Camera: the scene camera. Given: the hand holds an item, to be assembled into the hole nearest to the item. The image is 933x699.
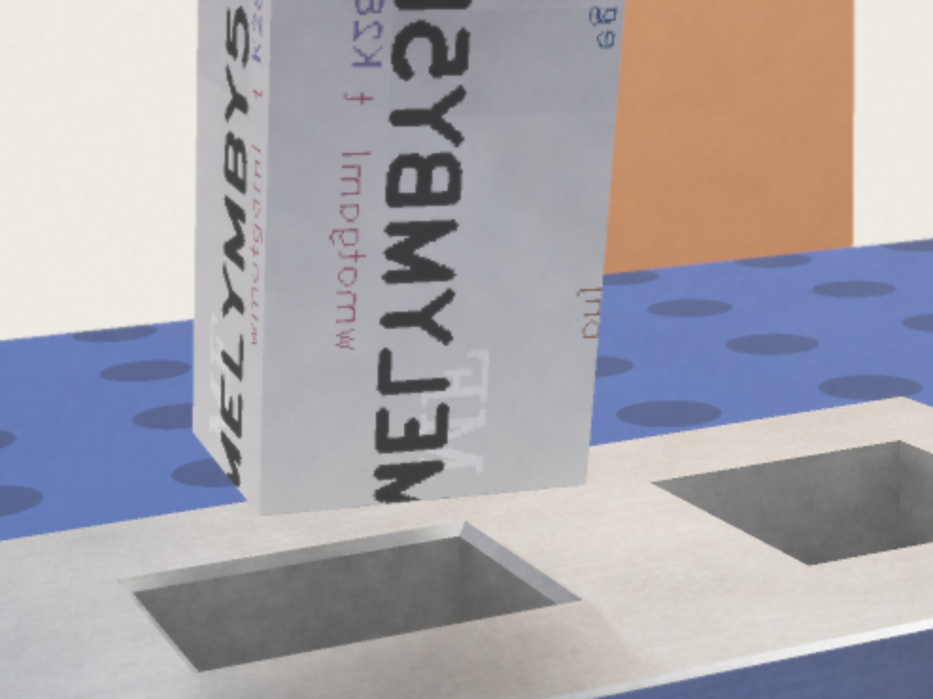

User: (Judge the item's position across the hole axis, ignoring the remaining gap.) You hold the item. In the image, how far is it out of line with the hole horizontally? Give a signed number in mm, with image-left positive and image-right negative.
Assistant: -6 mm

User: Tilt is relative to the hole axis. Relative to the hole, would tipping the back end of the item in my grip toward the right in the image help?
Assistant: No

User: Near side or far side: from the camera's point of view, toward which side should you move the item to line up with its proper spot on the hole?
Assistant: Near side

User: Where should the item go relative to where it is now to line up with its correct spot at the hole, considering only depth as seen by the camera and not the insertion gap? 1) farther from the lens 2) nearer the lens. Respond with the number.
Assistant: 2

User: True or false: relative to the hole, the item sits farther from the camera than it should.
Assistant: True

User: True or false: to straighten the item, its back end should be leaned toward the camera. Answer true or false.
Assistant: false

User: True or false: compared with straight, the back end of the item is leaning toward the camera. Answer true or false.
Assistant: true
